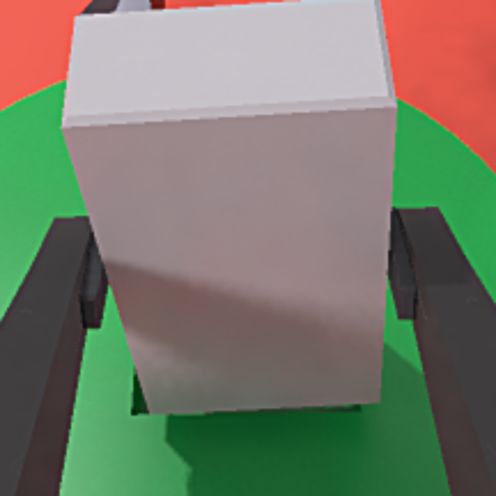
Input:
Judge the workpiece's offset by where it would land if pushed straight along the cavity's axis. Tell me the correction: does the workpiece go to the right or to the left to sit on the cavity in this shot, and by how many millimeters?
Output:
To the left, 2.4 millimeters

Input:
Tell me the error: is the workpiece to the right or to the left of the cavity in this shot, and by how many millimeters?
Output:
To the right, 2.4 millimeters

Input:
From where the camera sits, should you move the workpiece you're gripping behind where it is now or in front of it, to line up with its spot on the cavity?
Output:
Behind

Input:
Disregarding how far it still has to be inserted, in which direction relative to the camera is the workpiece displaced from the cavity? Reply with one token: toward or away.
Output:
toward

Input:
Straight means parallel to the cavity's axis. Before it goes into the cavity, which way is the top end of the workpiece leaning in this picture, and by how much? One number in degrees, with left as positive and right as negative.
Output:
3°

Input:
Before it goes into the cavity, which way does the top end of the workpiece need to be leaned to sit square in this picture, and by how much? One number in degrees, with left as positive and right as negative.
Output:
-3°
